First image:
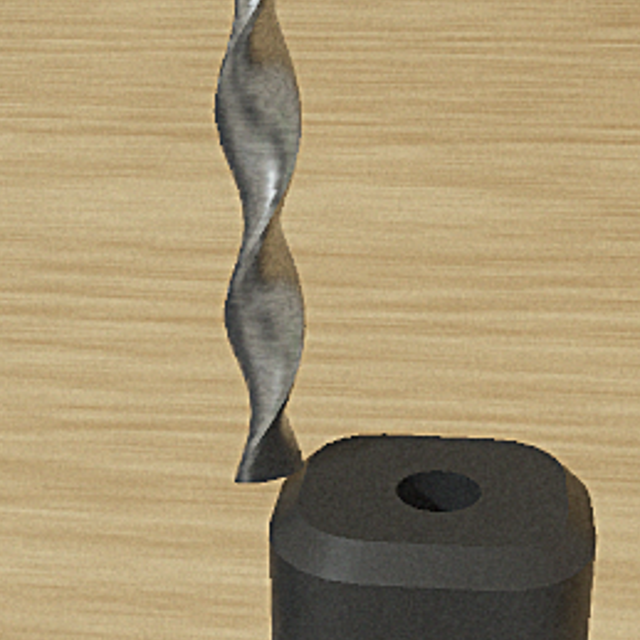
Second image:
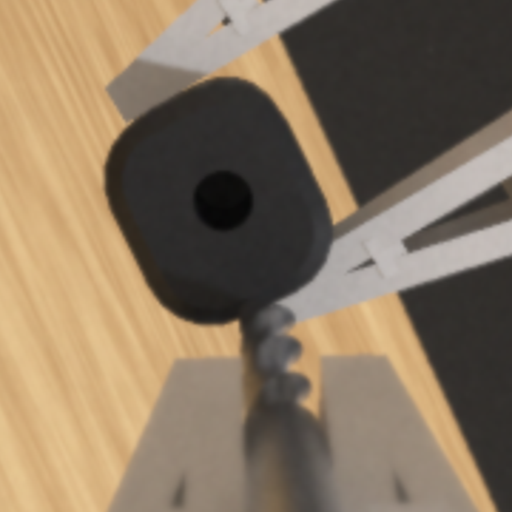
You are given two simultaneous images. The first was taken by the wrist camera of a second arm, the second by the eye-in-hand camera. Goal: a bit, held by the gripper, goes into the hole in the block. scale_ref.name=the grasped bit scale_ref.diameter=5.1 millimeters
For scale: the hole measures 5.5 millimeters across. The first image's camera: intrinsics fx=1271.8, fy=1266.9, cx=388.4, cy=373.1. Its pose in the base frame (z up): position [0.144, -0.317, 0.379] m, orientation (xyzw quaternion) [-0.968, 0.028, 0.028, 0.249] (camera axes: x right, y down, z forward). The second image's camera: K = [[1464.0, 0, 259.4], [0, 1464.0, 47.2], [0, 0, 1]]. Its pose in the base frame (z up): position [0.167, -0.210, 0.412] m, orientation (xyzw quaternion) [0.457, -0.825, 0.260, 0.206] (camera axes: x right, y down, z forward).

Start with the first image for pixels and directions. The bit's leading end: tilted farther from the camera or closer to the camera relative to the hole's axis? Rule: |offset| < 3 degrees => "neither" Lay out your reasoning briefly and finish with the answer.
Leading end at x=269, y=472
20 mm back along its center line: x=260, y=177
If it were straight, that would be at x=260, y=177
The difference has a component of 0.0 px closer to the camera
At about 4.48 px/mm, that's 0.0 / 4.48 = 0.0 mm
Its back end leans asin(0.0 / 20) = 0° that way
Final answer: neither
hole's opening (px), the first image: x=438, y=490
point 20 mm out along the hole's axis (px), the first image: x=447, y=191
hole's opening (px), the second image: x=223, y=200
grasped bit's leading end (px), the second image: x=266, y=317
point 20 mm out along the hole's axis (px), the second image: x=222, y=229
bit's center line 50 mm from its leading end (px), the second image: x=289, y=483
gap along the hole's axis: 0.2 mm
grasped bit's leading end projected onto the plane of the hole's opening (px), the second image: x=266, y=316
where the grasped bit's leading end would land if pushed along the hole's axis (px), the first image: x=269, y=474
